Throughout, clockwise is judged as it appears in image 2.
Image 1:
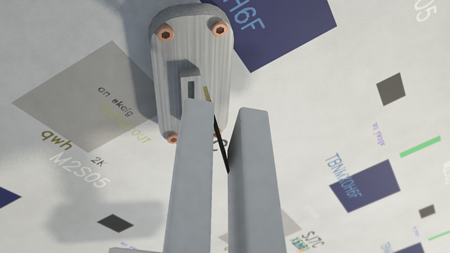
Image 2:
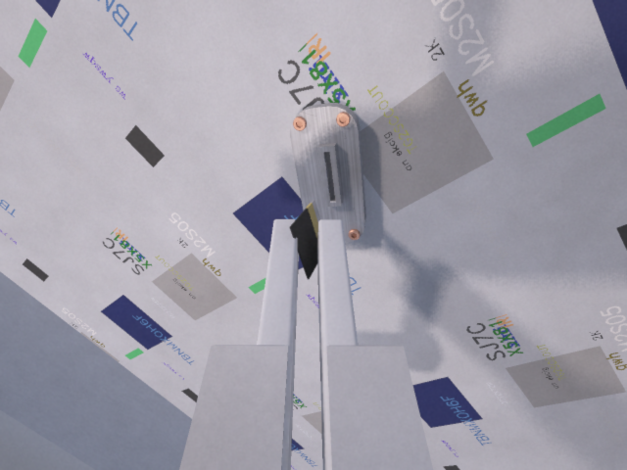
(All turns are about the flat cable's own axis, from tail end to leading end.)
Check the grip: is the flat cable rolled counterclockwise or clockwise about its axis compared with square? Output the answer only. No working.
counterclockwise
